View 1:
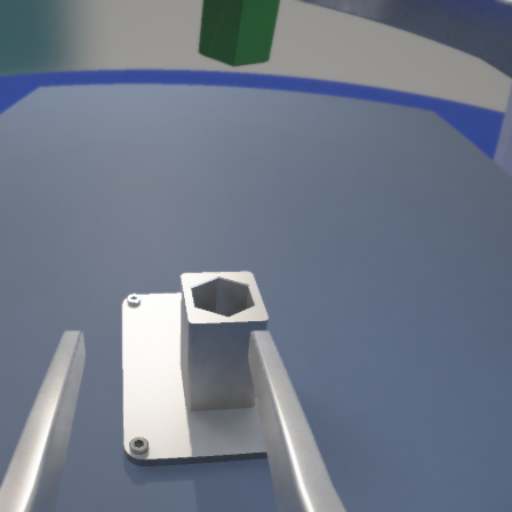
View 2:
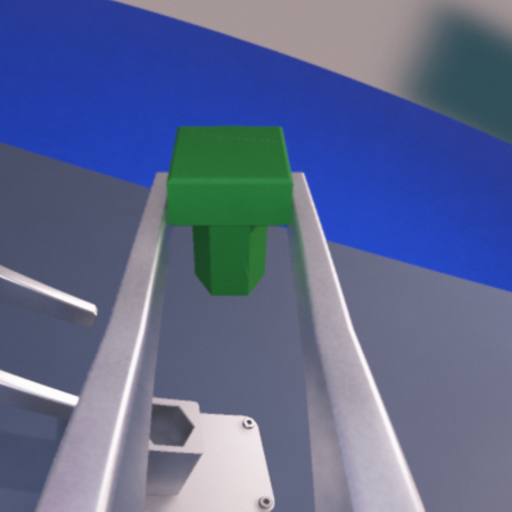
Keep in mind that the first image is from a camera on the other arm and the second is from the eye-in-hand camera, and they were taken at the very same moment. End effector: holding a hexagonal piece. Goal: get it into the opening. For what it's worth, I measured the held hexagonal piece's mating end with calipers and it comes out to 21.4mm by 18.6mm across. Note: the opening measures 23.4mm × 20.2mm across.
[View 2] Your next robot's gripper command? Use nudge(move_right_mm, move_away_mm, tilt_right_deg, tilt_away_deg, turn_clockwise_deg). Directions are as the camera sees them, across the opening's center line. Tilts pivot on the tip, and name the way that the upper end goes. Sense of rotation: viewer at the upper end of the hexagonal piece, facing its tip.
nudge(0.5, -1.1, 17, 9, -8)
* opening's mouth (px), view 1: [222, 295]
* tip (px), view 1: [232, 51]
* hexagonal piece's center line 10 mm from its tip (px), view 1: [237, 19]
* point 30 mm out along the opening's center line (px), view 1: [228, 217]
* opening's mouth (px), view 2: [166, 424]
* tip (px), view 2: [229, 277]
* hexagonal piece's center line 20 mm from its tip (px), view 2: [229, 225]
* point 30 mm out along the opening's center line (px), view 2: [185, 381]
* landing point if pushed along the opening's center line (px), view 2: [166, 421]
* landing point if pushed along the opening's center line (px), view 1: [219, 295]
